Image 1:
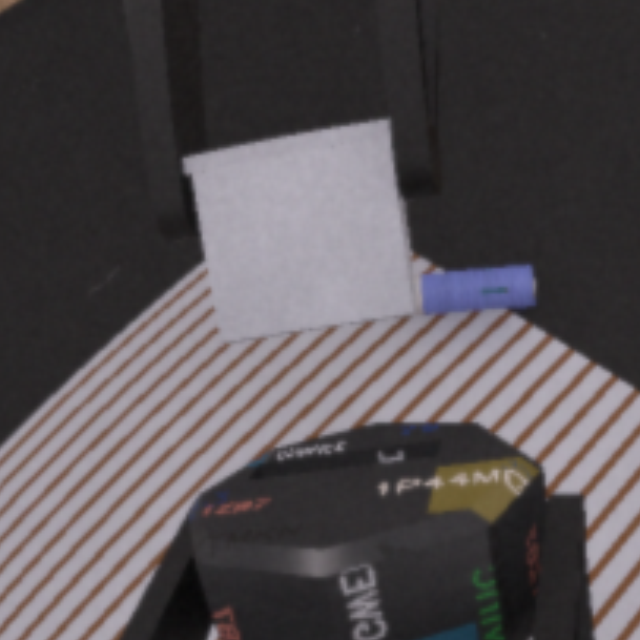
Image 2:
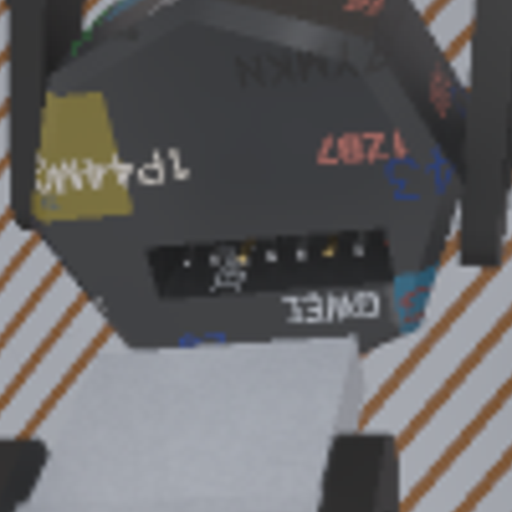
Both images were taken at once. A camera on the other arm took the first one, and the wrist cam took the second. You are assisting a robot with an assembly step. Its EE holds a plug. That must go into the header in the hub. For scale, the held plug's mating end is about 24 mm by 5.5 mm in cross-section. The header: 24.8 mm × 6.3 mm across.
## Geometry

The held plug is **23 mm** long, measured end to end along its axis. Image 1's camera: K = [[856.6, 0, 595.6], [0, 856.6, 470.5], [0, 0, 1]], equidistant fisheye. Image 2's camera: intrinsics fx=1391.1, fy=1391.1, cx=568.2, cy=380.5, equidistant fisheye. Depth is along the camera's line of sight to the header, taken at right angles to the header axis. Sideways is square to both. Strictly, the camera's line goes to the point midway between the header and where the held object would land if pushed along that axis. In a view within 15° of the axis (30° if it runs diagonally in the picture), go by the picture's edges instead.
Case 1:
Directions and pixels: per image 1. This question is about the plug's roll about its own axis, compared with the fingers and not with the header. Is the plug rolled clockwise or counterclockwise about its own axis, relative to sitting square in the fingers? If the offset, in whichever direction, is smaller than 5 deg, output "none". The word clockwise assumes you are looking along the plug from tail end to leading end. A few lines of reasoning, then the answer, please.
Across its leading end, its midline runs from (228, 340) to (416, 311)
Square in the fingers, that would run from (230, 339) to (415, 312)
So it's rolled about 3° counterclockwise
Final answer: none
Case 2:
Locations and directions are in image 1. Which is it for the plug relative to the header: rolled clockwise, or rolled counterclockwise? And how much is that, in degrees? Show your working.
Across its leading end, its midline runs from (228, 340) to (416, 311)
Matched to the header, that would run from (228, 340) to (416, 311)
So it's rolled about 0°
Final answer: 0 deg
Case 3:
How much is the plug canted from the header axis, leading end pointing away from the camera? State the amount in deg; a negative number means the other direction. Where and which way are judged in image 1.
0
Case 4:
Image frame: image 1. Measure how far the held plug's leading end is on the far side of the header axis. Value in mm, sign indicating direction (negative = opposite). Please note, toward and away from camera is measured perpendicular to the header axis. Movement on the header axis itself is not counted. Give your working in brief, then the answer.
Image 1: leading end at (320, 325), header at (344, 459)
Image 2: leading end at (230, 368), header at (268, 265)
Let g be the gap along the axis, d the offset away from image 1's camera, and s the offset to the right in image 1
s ≈ 0.1 mm
In image 1 it looks 16.5 mm out along the axis: 0.95 g + 0.31 d = 16.5
In image 2 it looks 0.0 mm across the axis (right is positive): 0.68 d - 0.74 s = 0.0
Solving: g = 17.3 mm, d = 0.1 mm
Final answer: 0.1
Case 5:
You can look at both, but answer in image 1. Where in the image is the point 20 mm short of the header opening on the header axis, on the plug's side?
(315, 304)
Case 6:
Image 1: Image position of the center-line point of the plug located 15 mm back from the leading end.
(300, 203)
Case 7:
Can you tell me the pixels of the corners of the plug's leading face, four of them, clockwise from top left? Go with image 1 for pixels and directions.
(221, 345), (235, 335), (418, 307), (414, 315)
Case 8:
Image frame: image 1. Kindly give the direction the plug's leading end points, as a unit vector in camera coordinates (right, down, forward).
[0.09, 0.93, 0.37]
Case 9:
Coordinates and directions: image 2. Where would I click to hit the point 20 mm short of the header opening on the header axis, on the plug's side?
(224, 386)
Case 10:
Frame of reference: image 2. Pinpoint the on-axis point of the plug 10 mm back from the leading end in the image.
(205, 438)
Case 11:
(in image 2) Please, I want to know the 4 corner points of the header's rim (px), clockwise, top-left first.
(144, 247), (385, 228), (395, 283), (159, 300)
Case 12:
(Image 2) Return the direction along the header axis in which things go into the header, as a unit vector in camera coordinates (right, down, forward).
[0.02, -0.59, 0.80]
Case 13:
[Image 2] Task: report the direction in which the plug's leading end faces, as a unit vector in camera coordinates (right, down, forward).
[0.01, -0.59, 0.81]
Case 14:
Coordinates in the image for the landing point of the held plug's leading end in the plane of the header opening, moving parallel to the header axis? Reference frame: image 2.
(267, 265)
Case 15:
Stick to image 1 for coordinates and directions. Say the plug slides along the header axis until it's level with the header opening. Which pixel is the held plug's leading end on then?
(344, 459)
